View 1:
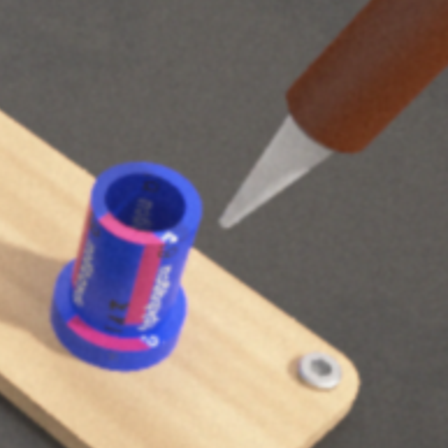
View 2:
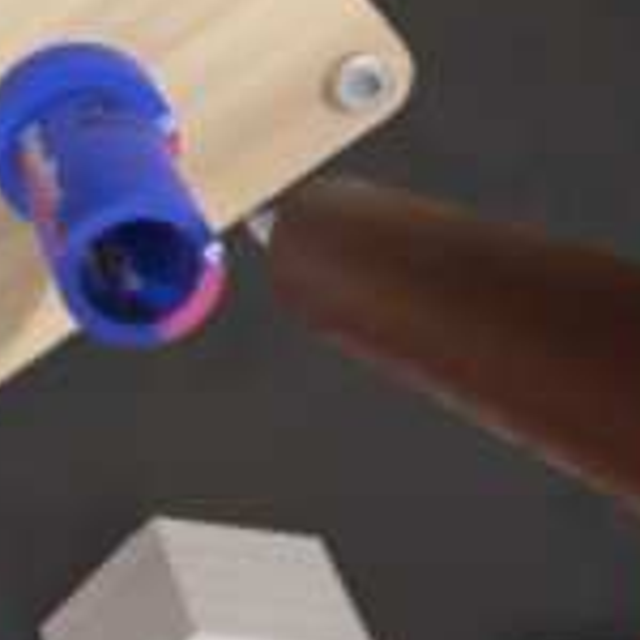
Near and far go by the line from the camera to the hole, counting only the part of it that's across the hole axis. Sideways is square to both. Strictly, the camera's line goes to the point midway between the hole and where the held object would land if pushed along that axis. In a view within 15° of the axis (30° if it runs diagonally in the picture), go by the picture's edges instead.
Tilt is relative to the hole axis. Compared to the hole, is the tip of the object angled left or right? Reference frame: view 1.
Left.
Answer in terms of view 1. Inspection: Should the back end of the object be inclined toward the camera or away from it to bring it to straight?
The back end should be inclined 11° toward the camera.
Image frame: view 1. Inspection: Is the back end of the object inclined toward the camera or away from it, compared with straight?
The back end is inclined 11° away from the camera.
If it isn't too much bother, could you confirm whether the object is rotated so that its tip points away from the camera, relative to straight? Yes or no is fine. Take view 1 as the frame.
No
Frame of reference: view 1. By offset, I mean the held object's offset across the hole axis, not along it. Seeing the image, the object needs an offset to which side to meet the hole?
The left
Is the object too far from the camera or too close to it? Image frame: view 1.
Too close to the camera, by 4 mm.
